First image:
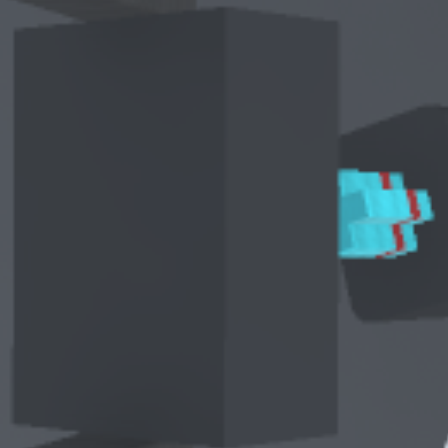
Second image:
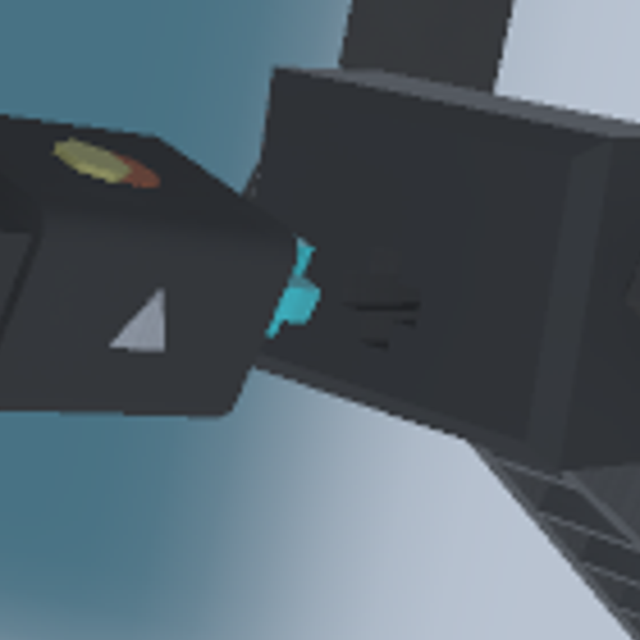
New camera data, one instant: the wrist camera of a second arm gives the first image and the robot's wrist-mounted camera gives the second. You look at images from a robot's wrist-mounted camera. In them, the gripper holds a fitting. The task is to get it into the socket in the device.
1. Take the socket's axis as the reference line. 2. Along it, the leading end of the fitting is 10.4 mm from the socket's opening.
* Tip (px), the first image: (334, 213)
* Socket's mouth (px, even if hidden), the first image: (270, 223)
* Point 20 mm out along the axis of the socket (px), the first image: (407, 224)
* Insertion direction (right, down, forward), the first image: [-0.68, 0.00, -0.73]
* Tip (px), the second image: (283, 283)
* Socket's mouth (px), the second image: (380, 297)
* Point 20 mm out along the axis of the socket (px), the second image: (200, 304)
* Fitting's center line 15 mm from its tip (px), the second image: (143, 270)
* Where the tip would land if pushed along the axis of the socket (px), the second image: (373, 280)
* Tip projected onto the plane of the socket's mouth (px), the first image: (260, 212)

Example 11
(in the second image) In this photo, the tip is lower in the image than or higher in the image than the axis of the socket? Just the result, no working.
Higher

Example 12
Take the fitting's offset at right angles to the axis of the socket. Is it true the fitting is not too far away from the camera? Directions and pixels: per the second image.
No

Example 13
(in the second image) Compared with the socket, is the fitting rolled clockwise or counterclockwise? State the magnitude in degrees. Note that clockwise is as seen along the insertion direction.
15 degrees clockwise

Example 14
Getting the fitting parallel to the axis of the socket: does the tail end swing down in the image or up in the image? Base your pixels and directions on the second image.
Down

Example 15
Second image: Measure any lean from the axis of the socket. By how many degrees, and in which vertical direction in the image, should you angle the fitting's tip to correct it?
5° up

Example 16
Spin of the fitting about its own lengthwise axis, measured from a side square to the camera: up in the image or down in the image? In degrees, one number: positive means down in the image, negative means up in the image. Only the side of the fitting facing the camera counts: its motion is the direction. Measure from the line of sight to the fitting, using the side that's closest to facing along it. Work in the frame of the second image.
24

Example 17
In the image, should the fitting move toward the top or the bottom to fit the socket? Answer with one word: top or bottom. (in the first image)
bottom

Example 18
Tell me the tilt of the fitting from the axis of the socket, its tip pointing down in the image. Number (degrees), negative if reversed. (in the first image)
0
